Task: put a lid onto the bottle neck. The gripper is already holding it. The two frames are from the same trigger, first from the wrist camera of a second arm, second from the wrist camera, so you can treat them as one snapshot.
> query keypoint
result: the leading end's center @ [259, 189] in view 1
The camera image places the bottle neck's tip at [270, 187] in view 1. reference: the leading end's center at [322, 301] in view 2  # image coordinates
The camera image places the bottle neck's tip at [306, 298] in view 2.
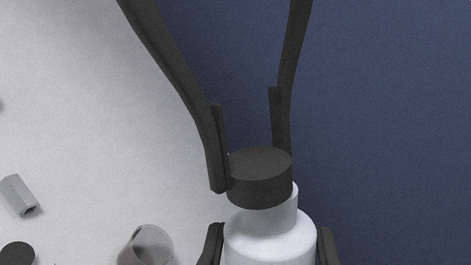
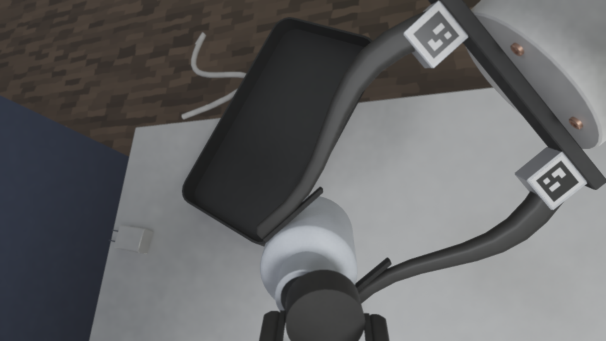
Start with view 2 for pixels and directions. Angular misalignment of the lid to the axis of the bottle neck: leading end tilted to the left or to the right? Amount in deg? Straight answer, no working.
5° left
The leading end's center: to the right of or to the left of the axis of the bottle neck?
right
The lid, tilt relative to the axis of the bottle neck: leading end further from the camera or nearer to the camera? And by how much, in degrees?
2° nearer
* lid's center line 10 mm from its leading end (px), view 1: [256, 168]
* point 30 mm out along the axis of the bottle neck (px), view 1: [270, 119]
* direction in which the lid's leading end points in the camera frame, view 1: [0.12, 0.91, 0.41]
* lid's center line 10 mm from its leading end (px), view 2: [324, 318]
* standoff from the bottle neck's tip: 0.14 cm
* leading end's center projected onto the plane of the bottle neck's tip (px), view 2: [322, 299]
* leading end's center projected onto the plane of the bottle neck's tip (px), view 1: [259, 192]
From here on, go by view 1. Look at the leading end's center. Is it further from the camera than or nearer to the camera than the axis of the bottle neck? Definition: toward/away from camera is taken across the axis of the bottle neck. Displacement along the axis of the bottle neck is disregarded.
nearer
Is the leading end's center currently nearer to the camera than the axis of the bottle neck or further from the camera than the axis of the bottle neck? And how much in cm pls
0.43 cm nearer
